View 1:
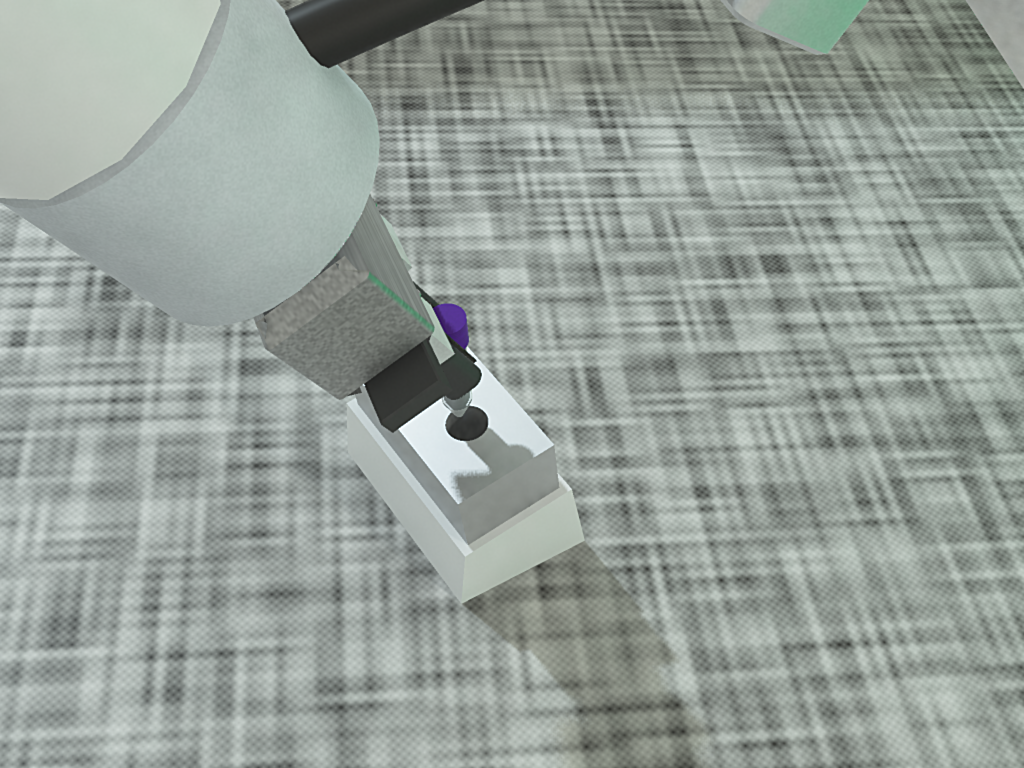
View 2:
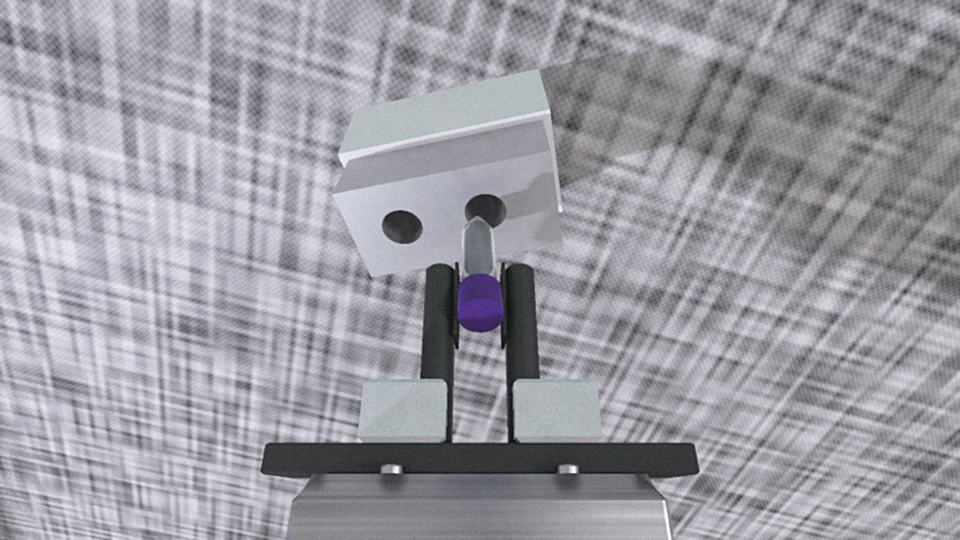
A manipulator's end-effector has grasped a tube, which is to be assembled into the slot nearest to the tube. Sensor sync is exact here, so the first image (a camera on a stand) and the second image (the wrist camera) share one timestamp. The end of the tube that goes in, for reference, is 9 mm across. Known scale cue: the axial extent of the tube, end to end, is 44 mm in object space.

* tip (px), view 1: (459, 414)
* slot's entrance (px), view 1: (466, 423)
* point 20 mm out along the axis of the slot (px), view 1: (458, 381)
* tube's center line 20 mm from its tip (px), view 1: (453, 372)
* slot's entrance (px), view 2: (485, 212)
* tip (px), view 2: (477, 219)
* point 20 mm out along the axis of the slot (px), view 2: (486, 251)
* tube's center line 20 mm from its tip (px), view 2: (478, 257)
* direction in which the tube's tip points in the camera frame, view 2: [-0.02, -0.60, 0.80]
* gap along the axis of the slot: 2.1 mm
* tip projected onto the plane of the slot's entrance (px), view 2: (477, 215)
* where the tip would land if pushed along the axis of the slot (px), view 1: (460, 418)

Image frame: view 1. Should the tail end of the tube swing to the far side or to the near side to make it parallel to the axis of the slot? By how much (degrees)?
far side, 1°

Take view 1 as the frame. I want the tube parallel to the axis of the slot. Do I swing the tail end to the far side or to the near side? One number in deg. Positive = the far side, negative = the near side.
1

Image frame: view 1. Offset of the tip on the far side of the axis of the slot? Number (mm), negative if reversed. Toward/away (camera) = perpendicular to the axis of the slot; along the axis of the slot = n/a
2.2

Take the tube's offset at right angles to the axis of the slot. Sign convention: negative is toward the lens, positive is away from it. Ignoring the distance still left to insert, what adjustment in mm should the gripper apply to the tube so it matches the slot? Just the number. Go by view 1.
-2.2

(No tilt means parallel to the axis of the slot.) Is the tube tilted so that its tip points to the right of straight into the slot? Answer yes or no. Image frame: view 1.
no
